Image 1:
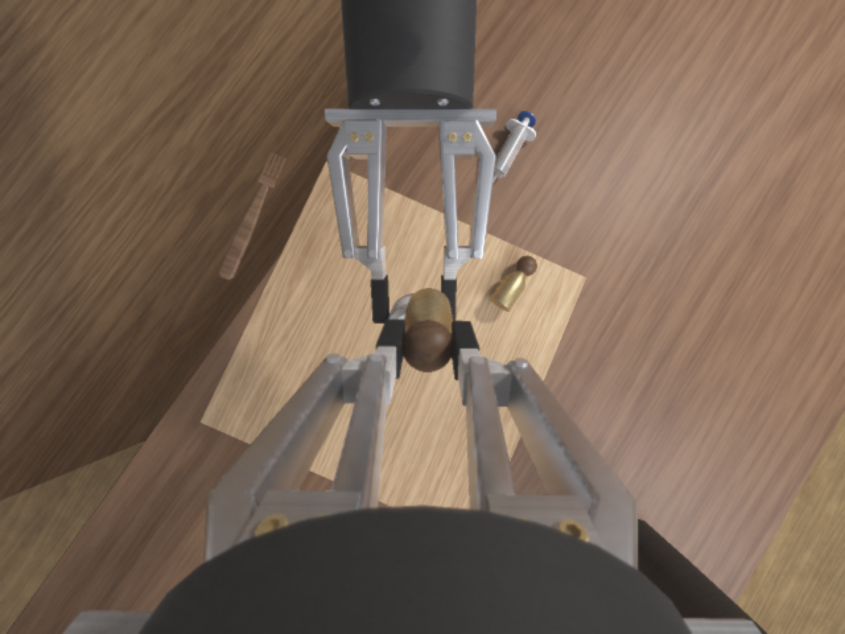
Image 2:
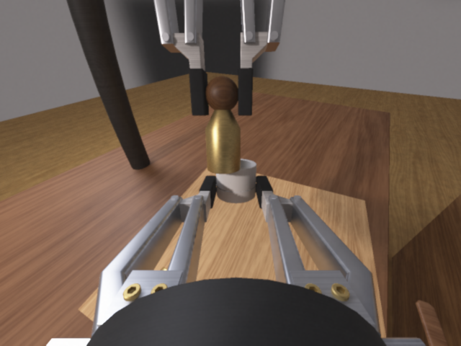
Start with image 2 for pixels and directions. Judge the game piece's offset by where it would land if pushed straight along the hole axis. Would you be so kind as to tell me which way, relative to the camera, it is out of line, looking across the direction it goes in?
Toward the camera
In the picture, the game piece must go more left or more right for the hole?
More right
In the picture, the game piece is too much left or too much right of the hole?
Too much left
